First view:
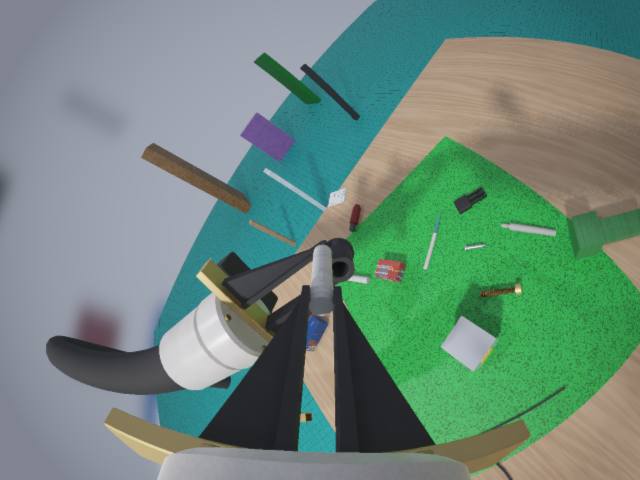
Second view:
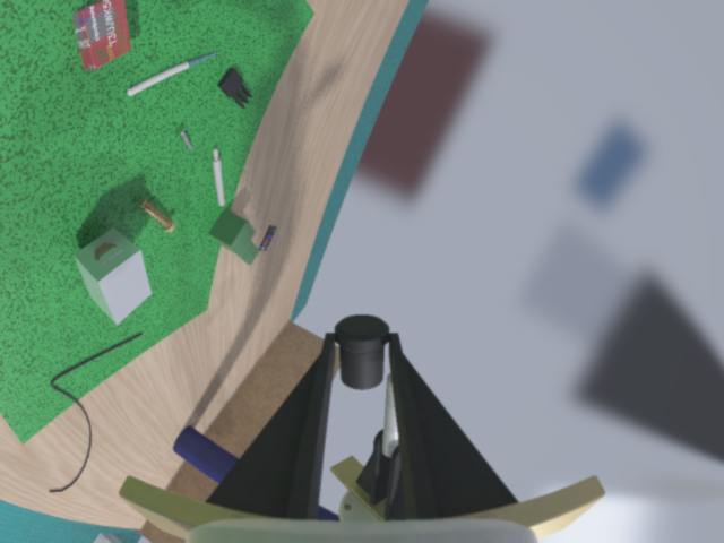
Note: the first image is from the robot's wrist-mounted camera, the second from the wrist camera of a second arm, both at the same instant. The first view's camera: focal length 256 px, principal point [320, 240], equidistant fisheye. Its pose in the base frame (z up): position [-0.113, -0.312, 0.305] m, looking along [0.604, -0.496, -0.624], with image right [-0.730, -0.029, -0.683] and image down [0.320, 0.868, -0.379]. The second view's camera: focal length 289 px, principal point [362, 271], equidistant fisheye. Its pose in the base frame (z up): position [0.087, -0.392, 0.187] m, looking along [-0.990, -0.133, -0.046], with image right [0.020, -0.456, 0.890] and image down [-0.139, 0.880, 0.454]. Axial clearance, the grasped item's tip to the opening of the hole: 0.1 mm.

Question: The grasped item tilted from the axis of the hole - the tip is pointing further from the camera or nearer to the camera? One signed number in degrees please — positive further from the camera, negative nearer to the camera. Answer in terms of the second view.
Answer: 0
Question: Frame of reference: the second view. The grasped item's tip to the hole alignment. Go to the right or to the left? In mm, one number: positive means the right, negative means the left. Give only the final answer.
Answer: -15
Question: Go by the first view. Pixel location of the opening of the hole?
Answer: [339, 269]
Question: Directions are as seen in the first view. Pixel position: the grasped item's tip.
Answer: [322, 252]
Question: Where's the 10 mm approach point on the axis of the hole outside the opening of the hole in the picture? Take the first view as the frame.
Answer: [340, 279]
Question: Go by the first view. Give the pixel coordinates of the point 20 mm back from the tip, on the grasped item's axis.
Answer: [322, 271]
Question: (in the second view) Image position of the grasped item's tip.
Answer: [398, 377]
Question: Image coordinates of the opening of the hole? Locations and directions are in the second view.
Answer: [361, 376]
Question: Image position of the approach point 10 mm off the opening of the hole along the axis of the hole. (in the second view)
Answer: [361, 395]
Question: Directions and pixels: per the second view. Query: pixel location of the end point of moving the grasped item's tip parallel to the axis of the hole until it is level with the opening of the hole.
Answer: [398, 377]
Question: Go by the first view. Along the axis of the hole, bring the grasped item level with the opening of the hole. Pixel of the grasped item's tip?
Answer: [322, 252]
